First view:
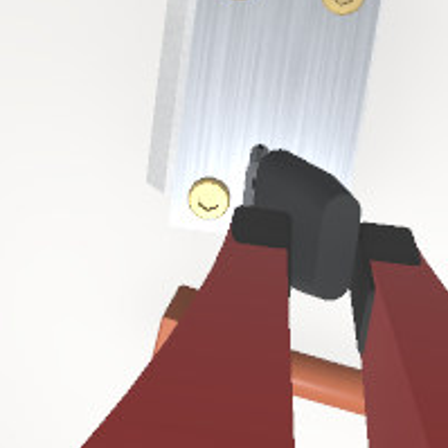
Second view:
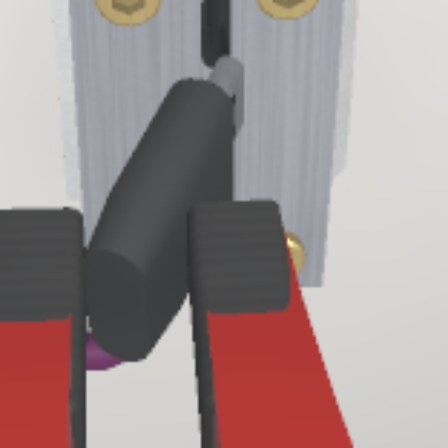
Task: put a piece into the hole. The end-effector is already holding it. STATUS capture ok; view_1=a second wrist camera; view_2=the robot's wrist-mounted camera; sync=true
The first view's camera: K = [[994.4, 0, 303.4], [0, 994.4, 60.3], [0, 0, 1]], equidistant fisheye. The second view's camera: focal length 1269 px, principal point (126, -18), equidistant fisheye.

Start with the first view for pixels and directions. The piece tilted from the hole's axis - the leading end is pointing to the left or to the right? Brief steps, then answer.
Leading end at (251, 190)
20 mm back along its center line: (315, 233)
If it were straight, that would be at (244, 248)
The difference has a component of 68.8 px to the right
At about 8.44 px/mm, that's 68.8 / 8.44 = 8.2 mm
Its tail end leans asin(8.2 / 20) = 24° that way, so its leading end points to the left
=> Left

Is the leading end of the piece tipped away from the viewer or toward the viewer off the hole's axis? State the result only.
Away

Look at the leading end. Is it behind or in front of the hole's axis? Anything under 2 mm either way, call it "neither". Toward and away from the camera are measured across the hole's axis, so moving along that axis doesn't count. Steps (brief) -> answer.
The first view: leading end at (251, 190), hole at (257, 172)
The second view: leading end at (231, 91), hole at (216, 30)
Let g be the gap along the axis, d the offset away from the first view's camera, and s the offset to the right in the first view
s ≈ -0.6 mm
In the first view it looks 2.6 mm out along the axis: 0.32 g + 0.95 d + 0.01 s = 2.6
In the second view it looks 5.4 mm out along the axis: 0.53 g - 0.84 d - 0.08 s = 5.4
Solving: g = 9.4 mm, d = -0.4 mm
=> neither

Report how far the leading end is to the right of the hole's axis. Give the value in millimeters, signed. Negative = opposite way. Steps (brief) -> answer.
Leading end at (251, 190), hole at (257, 172)
Gap along the axis ≈ 9.4 mm
Pushed straight in, it lands at (253, 168)
Its miss has a component of 3.9 px to the left
Scale that way ≈ 6.85 px/mm
Offset = 3.9 / 6.85 = 0.6 mm
=> -0.6

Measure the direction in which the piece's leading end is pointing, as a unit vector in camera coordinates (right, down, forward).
[-0.43, -0.14, 0.89]

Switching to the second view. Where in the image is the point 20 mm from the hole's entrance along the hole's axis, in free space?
(235, 160)

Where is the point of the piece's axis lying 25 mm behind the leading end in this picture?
(121, 299)

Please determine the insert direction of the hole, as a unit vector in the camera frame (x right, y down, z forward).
[-0.02, -0.49, 0.87]

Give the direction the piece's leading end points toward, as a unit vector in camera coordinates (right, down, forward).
[0.38, -0.56, 0.73]

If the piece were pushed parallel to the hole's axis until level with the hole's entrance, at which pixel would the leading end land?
(222, 34)
